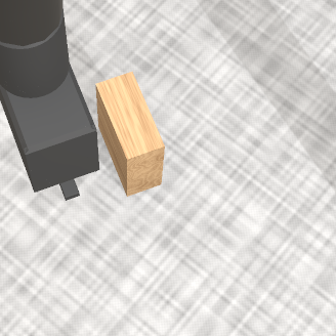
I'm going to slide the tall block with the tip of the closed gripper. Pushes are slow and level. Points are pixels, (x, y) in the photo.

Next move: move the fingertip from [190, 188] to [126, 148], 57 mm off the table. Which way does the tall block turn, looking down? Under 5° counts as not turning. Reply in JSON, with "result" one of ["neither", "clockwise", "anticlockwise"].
{"result": "clockwise"}

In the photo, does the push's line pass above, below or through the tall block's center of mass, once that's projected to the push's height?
Below it

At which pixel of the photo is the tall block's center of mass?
[129, 135]
